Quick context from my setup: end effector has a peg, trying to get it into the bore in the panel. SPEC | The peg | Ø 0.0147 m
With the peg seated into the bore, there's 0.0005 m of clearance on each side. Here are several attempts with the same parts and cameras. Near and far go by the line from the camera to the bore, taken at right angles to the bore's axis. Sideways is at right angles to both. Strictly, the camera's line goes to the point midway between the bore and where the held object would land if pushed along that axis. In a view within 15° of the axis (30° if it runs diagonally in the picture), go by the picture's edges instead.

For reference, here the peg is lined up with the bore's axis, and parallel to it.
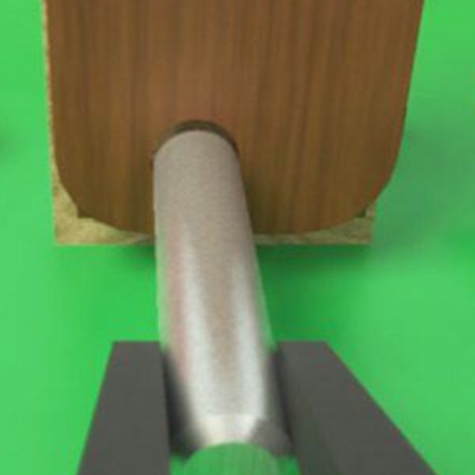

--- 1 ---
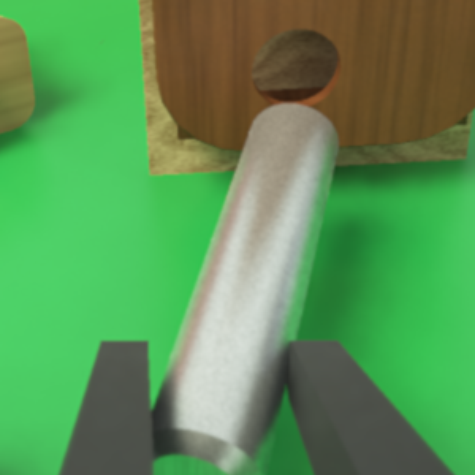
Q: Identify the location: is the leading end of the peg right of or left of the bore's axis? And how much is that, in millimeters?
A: 4 mm left
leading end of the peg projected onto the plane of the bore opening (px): (285, 99)
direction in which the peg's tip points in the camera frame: [0.31, -0.60, 0.74]

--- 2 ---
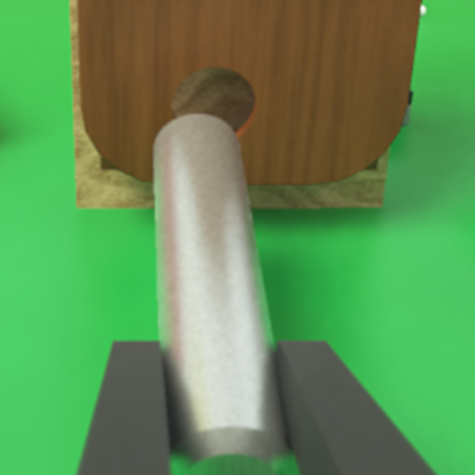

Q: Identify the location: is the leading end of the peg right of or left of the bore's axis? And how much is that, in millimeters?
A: 4 mm left
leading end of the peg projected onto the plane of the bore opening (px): (191, 115)
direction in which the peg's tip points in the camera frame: [0.00, -0.56, 0.83]

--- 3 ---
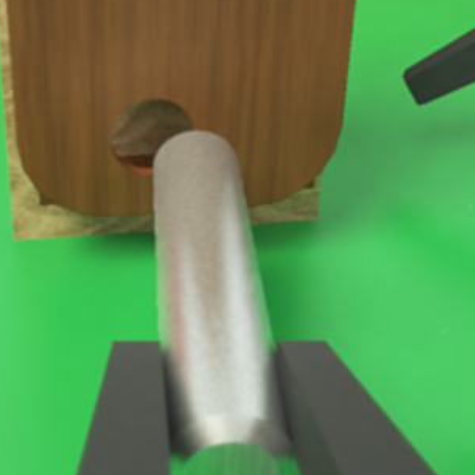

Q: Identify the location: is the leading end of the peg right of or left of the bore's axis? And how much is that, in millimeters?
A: 6 mm right
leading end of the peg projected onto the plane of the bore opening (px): (186, 139)
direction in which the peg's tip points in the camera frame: [0.00, -0.49, 0.87]

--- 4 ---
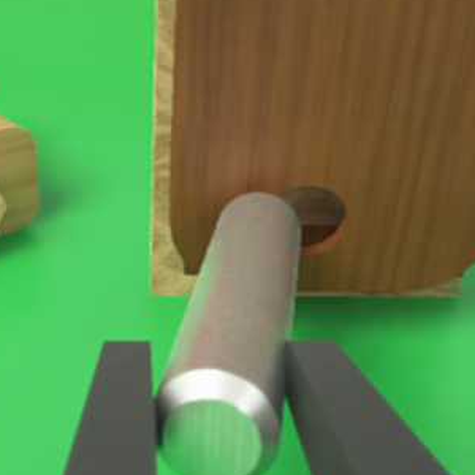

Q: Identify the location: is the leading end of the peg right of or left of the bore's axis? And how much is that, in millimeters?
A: 8 mm left
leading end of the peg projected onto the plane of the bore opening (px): (258, 219)
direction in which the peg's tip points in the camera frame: [0.21, -0.25, 0.94]

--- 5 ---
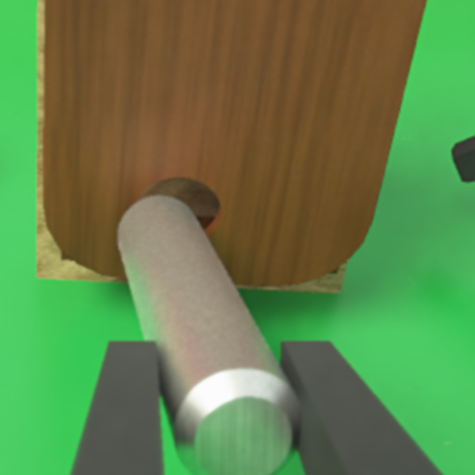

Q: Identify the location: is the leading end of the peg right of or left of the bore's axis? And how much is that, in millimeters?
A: 4 mm left
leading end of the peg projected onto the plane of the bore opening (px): (156, 220)
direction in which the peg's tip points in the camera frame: [-0.11, -0.24, 0.97]

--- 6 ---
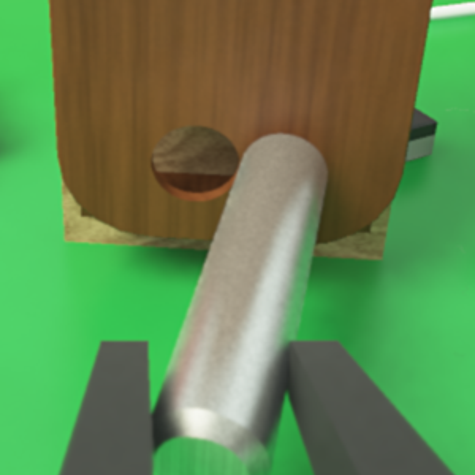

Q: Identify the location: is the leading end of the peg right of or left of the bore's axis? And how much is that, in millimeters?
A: 16 mm right
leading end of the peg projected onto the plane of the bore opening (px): (285, 162)
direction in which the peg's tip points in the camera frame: [0.28, -0.48, 0.83]

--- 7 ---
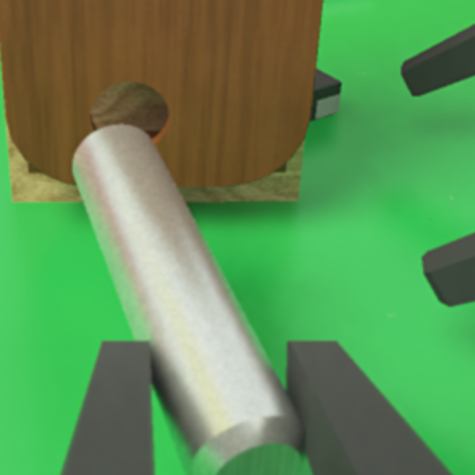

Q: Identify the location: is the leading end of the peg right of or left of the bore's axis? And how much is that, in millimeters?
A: 3 mm left
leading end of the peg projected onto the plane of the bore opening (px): (114, 94)
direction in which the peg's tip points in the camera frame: [-0.26, -0.52, 0.82]
